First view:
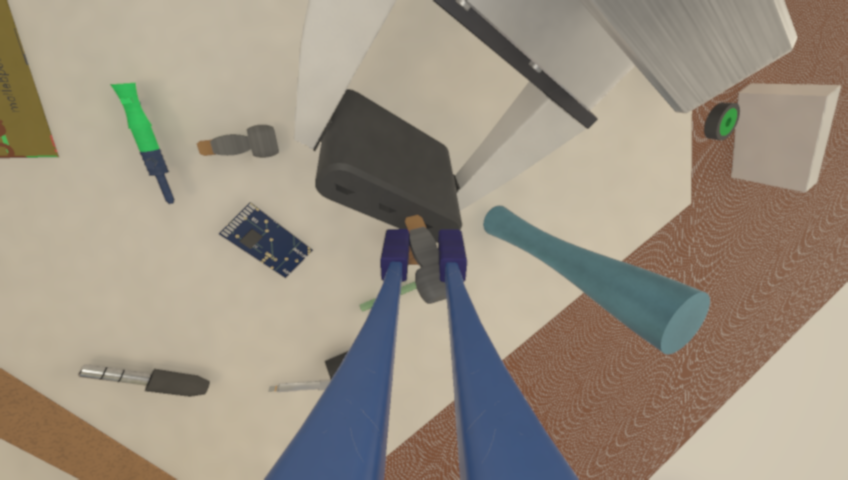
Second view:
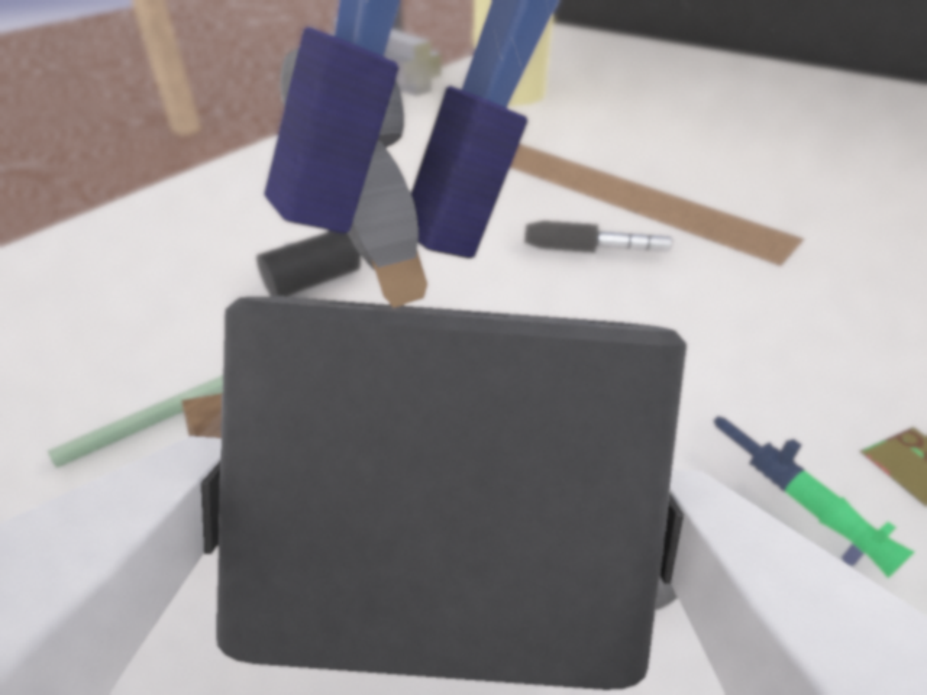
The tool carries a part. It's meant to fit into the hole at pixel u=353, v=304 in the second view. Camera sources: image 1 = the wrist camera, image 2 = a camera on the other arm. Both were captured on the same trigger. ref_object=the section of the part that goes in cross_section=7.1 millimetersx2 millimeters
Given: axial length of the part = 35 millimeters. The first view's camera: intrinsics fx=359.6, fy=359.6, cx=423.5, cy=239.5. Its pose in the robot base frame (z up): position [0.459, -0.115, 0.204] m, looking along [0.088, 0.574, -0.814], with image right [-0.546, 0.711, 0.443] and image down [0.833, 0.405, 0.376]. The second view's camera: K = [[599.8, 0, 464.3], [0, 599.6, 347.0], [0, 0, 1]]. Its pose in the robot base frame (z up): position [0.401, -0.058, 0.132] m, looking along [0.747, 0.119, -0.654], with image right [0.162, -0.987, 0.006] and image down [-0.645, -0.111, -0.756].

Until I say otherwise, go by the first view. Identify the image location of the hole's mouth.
[424, 225]
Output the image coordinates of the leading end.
[411, 217]
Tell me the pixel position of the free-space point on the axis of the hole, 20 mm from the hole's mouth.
[428, 265]
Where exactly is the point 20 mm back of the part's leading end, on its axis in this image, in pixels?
[429, 261]
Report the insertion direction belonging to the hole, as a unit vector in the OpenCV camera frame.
[-0.08, -0.79, 0.61]
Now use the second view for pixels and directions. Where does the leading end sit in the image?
[407, 303]
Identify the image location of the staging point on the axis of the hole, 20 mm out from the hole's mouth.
[361, 160]
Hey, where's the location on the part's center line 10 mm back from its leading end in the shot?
[385, 234]
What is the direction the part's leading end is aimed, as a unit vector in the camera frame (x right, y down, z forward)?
[0.29, 0.95, 0.09]
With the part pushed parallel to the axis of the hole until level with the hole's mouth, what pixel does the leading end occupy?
[406, 309]
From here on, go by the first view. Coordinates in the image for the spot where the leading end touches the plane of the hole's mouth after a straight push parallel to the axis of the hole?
[411, 215]
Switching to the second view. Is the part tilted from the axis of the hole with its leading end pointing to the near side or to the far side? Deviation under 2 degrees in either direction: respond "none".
Near side
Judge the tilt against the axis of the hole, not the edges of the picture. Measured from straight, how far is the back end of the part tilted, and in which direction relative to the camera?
4°, away from the camera
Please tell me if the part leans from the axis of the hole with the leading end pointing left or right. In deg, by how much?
21 degrees right
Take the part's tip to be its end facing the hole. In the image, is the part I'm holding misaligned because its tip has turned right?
Yes
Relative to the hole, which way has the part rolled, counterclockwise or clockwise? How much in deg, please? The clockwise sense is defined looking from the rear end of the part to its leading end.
30 degrees counterclockwise
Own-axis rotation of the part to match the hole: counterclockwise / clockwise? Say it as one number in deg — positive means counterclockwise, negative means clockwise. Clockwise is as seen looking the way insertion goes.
-30
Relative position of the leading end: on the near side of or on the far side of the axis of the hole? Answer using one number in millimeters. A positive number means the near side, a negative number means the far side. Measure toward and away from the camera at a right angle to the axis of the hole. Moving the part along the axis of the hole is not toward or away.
3.2
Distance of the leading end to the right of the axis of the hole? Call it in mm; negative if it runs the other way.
7.4
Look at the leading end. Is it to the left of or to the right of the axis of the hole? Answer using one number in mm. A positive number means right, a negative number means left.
7.4
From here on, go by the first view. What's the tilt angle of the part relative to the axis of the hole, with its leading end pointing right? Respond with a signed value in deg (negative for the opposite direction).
-15
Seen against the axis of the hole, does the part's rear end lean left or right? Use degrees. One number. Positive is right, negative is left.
15
